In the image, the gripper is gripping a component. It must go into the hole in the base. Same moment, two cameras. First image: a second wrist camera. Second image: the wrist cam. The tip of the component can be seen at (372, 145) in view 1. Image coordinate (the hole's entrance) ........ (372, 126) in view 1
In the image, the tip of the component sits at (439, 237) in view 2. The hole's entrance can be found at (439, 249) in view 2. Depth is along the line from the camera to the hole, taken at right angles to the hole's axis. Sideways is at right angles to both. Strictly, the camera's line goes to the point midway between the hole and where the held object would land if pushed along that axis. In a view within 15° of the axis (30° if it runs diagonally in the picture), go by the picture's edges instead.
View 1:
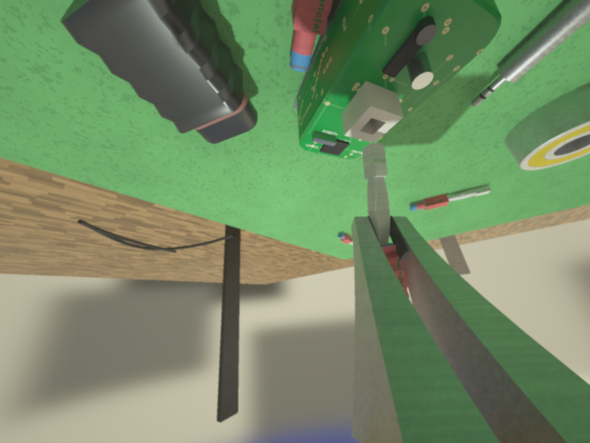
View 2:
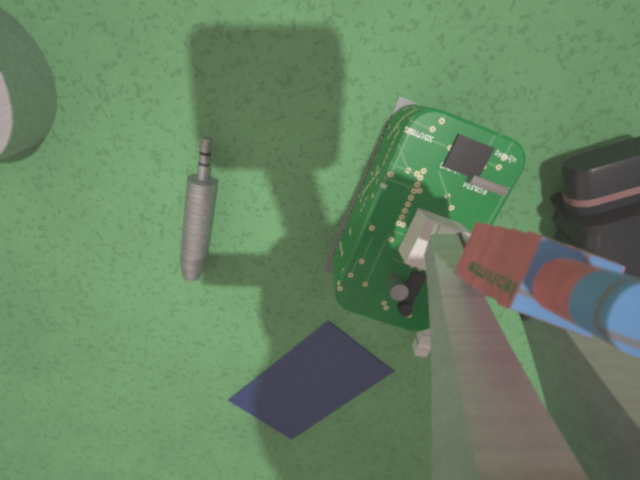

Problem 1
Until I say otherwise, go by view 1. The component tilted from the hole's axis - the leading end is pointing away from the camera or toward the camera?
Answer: toward

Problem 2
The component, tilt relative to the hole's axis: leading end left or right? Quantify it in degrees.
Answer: 4° right

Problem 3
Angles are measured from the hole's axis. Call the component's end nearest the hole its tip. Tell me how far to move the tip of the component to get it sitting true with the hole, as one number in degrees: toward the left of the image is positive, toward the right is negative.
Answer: 4°
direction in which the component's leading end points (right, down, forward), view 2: [0.05, -0.13, 0.99]
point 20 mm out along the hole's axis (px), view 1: (381, 182)
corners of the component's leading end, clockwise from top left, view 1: (364, 147), (372, 142), (381, 143), (373, 148)
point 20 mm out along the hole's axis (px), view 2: (466, 286)
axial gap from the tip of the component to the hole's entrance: 3.6 mm
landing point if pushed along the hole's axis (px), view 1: (371, 136)
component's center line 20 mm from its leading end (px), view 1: (378, 202)
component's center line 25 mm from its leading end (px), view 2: (474, 251)

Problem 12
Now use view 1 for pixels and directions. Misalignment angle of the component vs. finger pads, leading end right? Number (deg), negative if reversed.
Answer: -5

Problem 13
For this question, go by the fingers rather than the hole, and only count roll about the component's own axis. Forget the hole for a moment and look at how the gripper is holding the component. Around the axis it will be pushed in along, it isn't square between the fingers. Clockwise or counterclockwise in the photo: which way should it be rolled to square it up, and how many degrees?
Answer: counterclockwise, 20 degrees

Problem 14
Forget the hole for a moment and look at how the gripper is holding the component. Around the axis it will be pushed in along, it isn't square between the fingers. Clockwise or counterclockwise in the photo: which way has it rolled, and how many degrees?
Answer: clockwise, 20 degrees
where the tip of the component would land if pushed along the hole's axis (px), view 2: (435, 232)

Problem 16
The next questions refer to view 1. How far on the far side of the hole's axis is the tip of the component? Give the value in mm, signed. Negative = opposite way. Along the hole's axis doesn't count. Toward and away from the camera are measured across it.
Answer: 4.9
